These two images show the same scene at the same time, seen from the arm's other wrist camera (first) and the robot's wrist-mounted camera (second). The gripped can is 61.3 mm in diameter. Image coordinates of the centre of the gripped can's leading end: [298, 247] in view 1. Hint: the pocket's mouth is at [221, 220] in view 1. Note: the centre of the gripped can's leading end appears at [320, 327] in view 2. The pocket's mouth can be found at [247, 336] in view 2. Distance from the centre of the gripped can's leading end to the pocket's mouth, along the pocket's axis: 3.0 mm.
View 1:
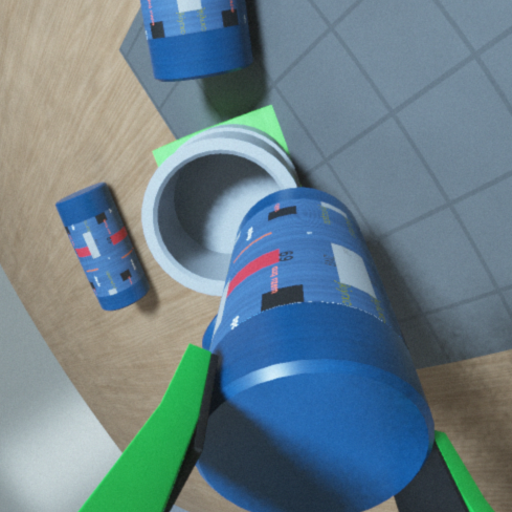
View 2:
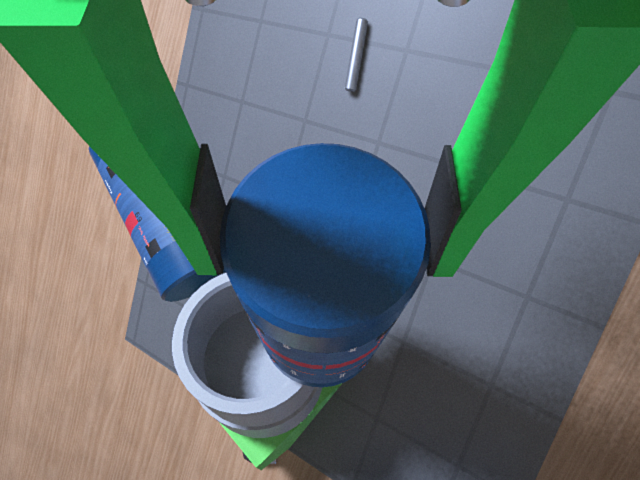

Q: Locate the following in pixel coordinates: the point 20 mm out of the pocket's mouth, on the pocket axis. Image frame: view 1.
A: [217, 232]
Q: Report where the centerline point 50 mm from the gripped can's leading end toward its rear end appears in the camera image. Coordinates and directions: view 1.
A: [303, 299]
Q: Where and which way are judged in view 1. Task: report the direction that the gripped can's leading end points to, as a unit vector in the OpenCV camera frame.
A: [0.04, -0.37, 0.93]
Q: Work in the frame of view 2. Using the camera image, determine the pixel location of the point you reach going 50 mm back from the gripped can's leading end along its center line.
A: [321, 303]
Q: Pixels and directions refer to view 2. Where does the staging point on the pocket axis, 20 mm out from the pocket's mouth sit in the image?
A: [241, 323]
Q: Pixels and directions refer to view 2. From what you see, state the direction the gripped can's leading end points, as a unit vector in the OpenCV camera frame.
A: [-0.01, 0.38, 0.92]
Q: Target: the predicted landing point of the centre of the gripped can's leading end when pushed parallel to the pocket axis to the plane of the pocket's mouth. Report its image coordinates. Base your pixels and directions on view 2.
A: [320, 329]
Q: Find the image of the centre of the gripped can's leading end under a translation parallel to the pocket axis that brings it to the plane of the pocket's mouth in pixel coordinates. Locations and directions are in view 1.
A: [298, 245]
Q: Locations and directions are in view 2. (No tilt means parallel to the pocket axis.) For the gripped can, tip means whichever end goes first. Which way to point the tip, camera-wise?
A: Toward the camera.
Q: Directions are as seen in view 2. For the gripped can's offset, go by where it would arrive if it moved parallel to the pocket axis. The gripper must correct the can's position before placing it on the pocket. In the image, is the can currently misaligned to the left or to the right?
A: To the right
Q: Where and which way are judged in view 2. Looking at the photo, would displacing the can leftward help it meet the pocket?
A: Yes
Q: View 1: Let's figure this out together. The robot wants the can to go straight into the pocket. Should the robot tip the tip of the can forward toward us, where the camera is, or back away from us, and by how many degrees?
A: Back away from us, 6 degrees.
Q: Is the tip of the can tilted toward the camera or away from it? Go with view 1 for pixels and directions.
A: toward
